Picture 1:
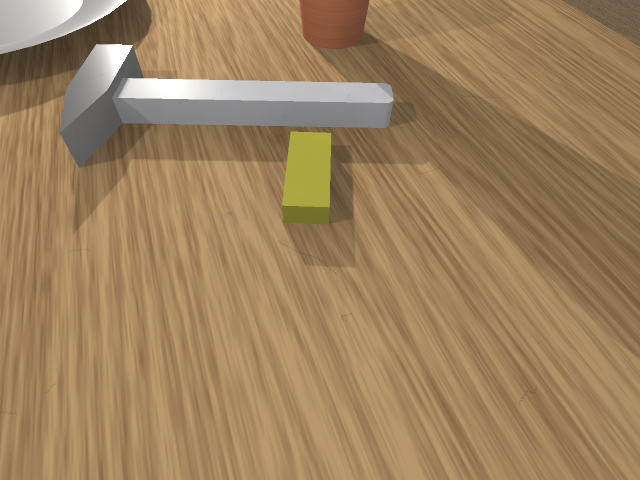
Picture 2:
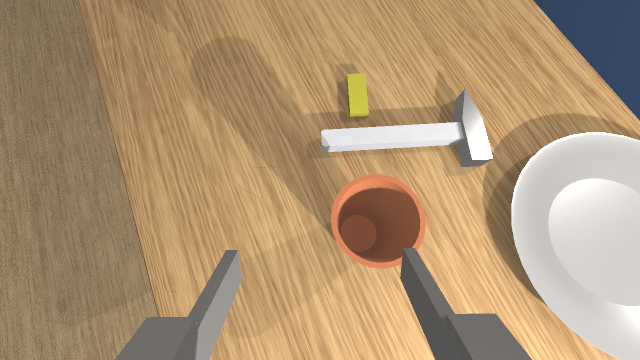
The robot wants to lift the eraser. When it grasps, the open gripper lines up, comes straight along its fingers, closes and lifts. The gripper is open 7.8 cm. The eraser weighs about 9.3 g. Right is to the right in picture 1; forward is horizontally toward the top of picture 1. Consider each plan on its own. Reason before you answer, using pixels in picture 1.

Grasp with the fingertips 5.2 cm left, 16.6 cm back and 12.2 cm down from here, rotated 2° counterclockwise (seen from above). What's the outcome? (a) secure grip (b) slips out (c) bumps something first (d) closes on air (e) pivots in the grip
Open fingertips: (230, 149) and (392, 154)
Their height above the table: 1.1 cm
Way in: clear.
The fingers overlap it by 0.6 cm from their tips.
Width at the pads: 1.9 cm
Once gripped, the pads press on it head-on.
Weight: about 9.3 g
Center of mass: (308, 175)
The pads can hold that.
Answer: a

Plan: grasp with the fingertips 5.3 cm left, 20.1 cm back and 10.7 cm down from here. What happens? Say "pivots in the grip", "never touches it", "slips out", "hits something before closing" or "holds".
Open fingertips: (209, 174) and (404, 184)
Their height above the table: 2.6 cm
Way in: clear.
Between the pads: nothing. They close 1.2 cm short of it.
Answer: never touches it

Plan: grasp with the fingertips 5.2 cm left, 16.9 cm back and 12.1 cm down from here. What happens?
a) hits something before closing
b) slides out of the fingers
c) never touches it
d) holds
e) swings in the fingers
Open fingertips: (229, 149) and (394, 157)
Their height above the table: 1.2 cm
Way in: clear.
The fingers overlap it by 0.4 cm from their tips.
Width at the pads: 1.9 cm
Once gripped, the pads press on it head-on.
Weight: about 9.3 g
Center of mass: (308, 175)
The pads can hold that.
Answer: d

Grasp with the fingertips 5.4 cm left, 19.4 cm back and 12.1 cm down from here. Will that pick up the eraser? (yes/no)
Open fingertips: (217, 187) and (395, 197)
Their height above the table: 1.2 cm
Way in: clear.
The fingers overlap it by 0.5 cm from their tips.
Width at the pads: 2.0 cm
Once gripped, the pads press on it head-on.
Weight: about 9.3 g
Center of mass: (308, 175)
The pads can hold that.
Answer: yes

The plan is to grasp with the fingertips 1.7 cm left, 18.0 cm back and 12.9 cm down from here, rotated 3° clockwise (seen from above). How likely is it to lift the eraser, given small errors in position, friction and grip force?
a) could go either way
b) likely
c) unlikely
Open fingertips: (303, 176) and (469, 190)
Their height above the table: 0.4 cm
Way in: a finger hits the eraser at (298, 148).
Answer: c

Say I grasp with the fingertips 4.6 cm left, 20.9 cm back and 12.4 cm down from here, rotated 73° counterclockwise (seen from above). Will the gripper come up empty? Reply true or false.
Open fingertips: (288, 298) and (353, 165)
Their height above the table: 0.9 cm
Way in: a finger hits the eraser at (330, 155).
Answer: true
